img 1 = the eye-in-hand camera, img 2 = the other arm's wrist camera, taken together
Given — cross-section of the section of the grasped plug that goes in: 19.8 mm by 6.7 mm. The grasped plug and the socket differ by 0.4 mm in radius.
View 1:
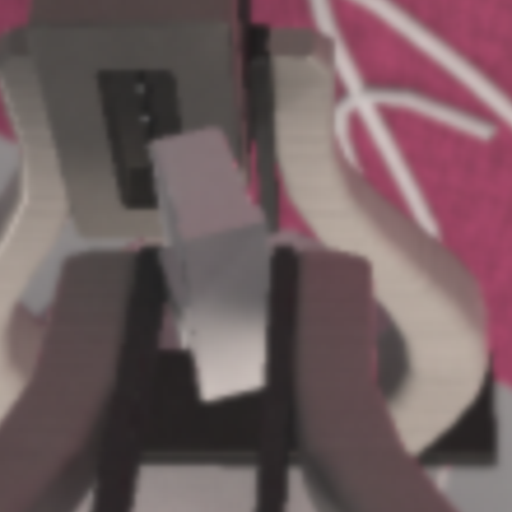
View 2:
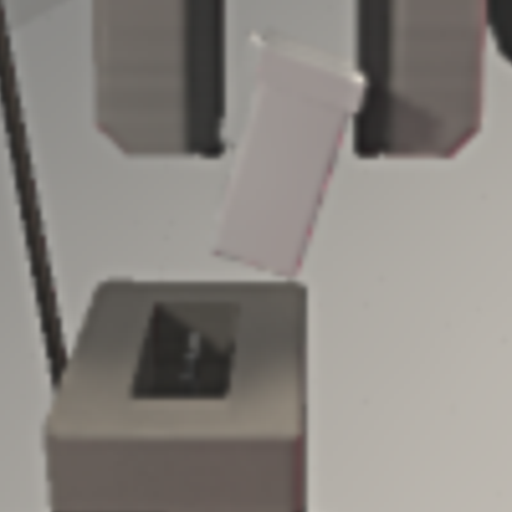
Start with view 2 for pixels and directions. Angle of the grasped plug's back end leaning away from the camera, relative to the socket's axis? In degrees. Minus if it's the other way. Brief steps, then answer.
If it were straight, the grasped plug would be seen about 72° from end-on
It's seen about 79° from end-on
Its back end leans 79 - 72 = 7° away from the camera, so its leading end points towards the camera
Answer: 7
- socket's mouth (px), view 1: [146, 143]
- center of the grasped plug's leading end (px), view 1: [195, 211]
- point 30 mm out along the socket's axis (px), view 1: [118, 404]
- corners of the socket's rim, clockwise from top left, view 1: [94, 69], [174, 69], [192, 209], [121, 209]
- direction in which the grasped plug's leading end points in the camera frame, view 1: [-0.30, -0.71, 0.63]
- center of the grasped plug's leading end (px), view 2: [254, 240]
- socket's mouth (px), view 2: [188, 347]
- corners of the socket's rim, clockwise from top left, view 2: [154, 301], [240, 302], [227, 400], [127, 399]
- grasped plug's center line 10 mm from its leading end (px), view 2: [294, 110]
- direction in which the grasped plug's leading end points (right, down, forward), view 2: [-0.31, 0.86, 0.39]
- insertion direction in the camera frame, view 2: [-0.01, 0.85, 0.53]
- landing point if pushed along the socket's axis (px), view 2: [255, 346]
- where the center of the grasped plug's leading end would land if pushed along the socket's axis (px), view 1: [200, 142]
